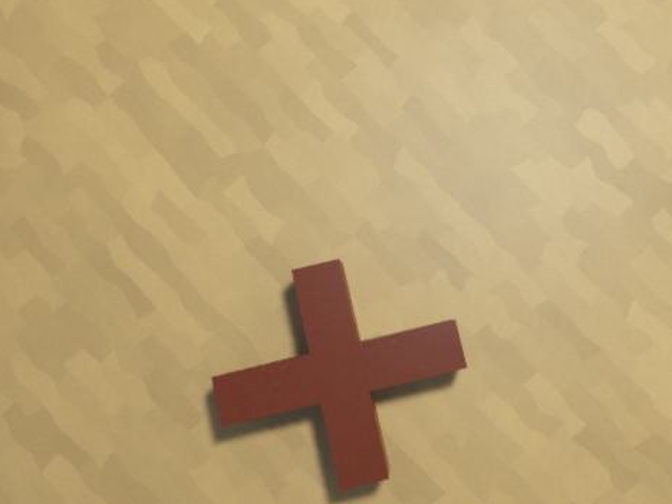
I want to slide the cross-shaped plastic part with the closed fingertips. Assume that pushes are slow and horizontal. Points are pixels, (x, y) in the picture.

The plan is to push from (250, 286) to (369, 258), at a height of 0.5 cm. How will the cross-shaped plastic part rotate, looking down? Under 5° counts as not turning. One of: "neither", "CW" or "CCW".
CW
